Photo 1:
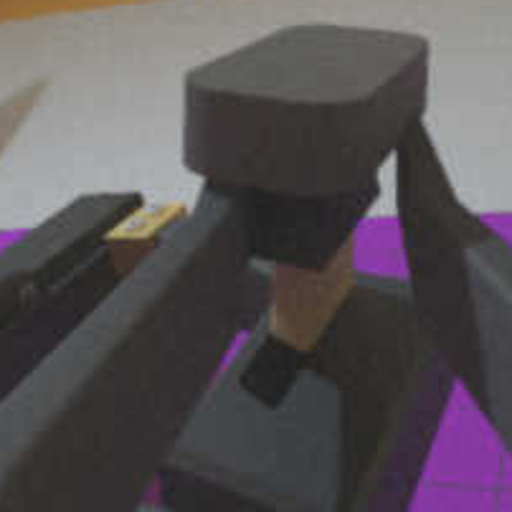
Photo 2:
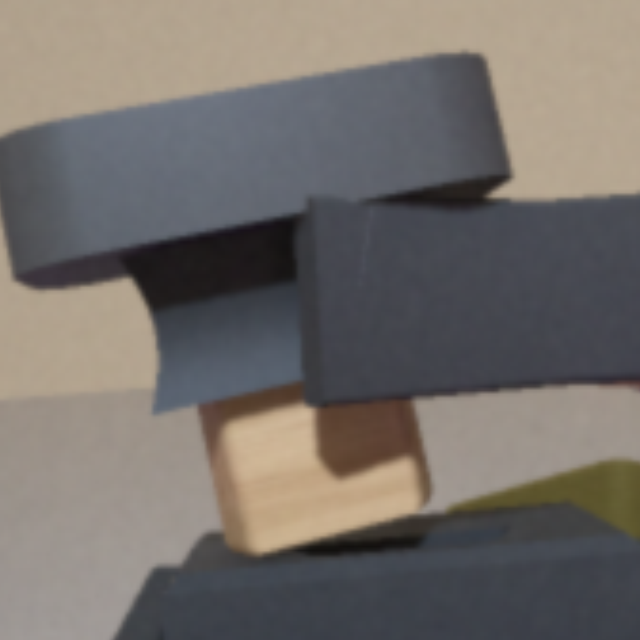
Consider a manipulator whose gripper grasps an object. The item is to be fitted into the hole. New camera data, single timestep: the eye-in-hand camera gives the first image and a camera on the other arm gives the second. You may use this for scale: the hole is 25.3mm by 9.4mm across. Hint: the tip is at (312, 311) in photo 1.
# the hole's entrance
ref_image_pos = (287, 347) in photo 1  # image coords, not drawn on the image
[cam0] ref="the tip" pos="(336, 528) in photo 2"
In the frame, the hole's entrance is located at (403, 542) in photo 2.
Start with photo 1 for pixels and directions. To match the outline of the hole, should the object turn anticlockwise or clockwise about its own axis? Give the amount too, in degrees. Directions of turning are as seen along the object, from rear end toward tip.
clockwise, 4 degrees
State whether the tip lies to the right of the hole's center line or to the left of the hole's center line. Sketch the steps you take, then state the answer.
Tip at (312, 311), hole at (287, 347)
Gap along the axis ≈ 2.0 mm
Pushed straight in, it lands at (312, 321)
Its miss has a component of 25.9 px to the right
Scale that way ≈ 5.57 px/mm
Offset = 25.9 / 5.57 = 4.6 mm
=> right
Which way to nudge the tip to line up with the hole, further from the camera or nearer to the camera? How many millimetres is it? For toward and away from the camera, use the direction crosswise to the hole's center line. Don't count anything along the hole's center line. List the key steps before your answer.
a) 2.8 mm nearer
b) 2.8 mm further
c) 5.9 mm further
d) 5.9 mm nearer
Photo 1: tip at (312, 311), hole at (287, 347)
Photo 2: tip at (336, 528), hole at (403, 542)
Let g be the gap along the axis, d the offset away from photo 1's camera, and s the offset to the right in photo 1
s ≈ 4.7 mm
In photo 1 it looks 5.3 mm out along the axis: 0.76 g + 0.65 d - 0.01 s = 5.3
In photo 2 it looks 2.1 mm out along the axis: 0.99 g - 0.08 d + 0.13 s = 2.1
Solving: g = 2.0 mm, d = 5.9 mm
=> d
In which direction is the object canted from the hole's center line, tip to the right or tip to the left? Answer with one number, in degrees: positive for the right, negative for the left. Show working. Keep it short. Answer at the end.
Tip at (312, 311)
30 mm back along its center line: (317, 151)
If it were straight, that would be at (306, 162)
The difference has a component of 12.2 px to the right
At about 5.6 px/mm, that's 12.2 / 5.6 = 2.2 mm
Its rear end leans asin(2.2 / 30) = 4° that way, so its tip points to the left
=> -4
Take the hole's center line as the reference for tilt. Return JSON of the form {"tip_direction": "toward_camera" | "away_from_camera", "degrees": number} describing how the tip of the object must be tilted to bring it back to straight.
{"tip_direction": "away_from_camera", "degrees": 8}
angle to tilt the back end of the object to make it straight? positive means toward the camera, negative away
+8°
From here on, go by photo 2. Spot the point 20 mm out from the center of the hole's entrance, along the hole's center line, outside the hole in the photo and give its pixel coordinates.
(392, 363)
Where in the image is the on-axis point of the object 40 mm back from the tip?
(261, 182)
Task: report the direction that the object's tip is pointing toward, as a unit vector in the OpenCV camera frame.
[0.22, 0.97, -0.07]
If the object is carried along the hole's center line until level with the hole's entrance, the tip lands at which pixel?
(337, 546)
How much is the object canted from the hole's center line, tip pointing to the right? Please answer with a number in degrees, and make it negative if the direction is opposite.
9
